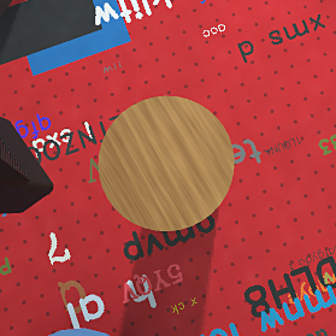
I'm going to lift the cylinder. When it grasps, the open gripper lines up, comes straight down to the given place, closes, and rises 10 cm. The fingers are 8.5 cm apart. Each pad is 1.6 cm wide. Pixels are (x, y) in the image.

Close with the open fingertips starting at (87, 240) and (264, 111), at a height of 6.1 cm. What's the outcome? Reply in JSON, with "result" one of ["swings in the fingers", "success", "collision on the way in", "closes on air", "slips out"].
{"result": "success"}
